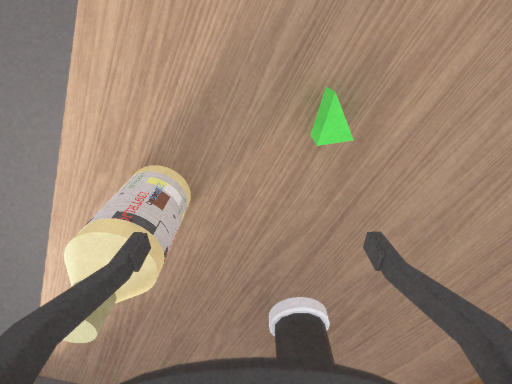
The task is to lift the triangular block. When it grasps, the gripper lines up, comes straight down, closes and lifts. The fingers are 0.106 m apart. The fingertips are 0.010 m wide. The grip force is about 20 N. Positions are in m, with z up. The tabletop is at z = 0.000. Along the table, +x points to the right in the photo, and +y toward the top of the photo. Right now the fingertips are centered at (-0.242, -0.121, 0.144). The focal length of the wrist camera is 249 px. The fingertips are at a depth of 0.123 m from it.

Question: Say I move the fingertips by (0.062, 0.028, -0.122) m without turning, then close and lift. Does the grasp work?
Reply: Yes.
